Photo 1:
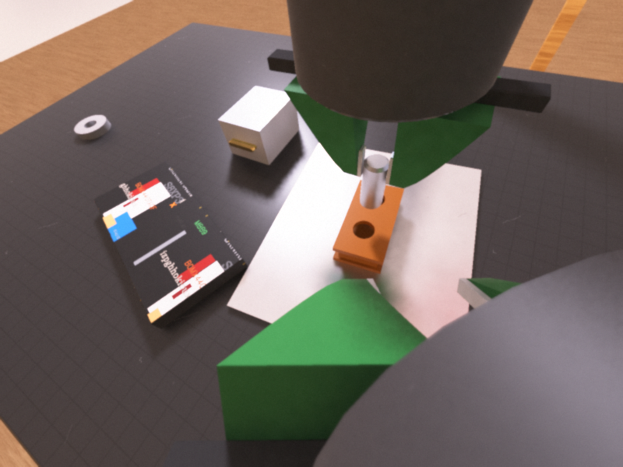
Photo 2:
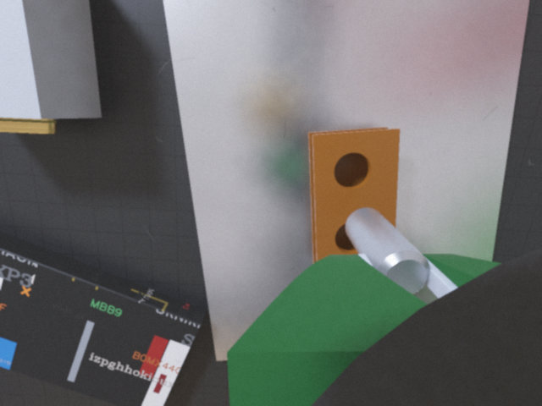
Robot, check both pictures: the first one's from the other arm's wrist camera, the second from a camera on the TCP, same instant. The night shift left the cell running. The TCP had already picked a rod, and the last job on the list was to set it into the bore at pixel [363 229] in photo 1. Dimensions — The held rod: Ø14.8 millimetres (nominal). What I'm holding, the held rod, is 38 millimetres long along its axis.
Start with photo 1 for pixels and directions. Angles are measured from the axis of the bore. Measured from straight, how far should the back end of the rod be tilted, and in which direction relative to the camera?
2.7°, away from the camera
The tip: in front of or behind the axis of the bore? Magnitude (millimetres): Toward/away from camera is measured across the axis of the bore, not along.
12.3 mm behind
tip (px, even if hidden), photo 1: [370, 202]
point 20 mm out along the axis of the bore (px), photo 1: [365, 212]
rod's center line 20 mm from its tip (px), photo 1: [373, 182]
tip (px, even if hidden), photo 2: [363, 224]
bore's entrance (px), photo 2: [352, 238]
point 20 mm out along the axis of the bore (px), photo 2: [365, 258]
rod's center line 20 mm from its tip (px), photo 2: [382, 248]
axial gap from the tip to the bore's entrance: 15.9 mm
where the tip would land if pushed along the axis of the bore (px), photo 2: [352, 211]
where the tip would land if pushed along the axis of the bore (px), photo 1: [368, 216]
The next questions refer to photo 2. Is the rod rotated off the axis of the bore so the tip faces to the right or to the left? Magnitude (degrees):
1.2° left
